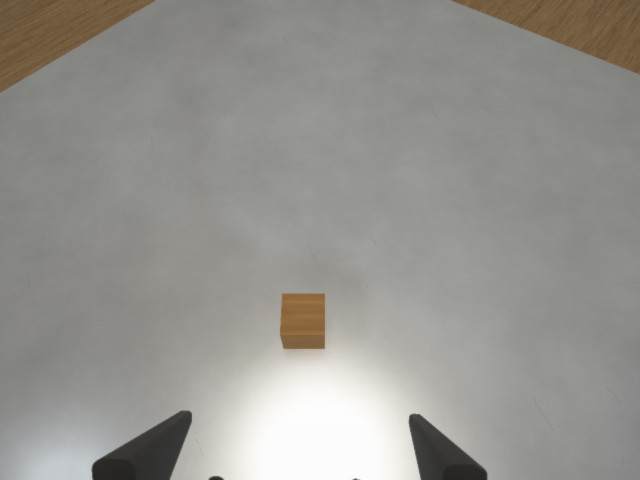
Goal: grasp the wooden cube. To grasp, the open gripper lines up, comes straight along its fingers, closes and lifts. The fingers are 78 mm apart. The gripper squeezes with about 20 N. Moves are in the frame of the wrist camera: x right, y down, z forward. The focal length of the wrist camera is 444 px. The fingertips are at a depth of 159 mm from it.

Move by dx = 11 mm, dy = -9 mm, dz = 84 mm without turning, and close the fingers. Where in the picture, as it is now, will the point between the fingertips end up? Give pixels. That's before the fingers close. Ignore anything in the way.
(327, 340)

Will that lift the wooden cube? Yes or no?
No

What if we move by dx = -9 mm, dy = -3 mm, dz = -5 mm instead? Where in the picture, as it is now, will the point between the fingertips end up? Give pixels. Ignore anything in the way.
(274, 415)

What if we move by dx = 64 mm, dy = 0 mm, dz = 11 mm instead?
(467, 407)
